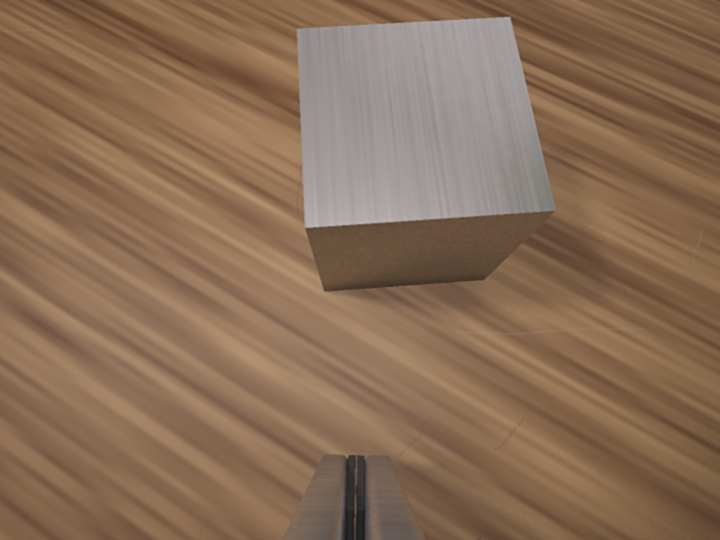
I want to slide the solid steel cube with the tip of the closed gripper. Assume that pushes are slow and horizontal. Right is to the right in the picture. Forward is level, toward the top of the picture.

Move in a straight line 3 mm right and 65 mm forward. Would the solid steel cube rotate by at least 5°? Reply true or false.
true
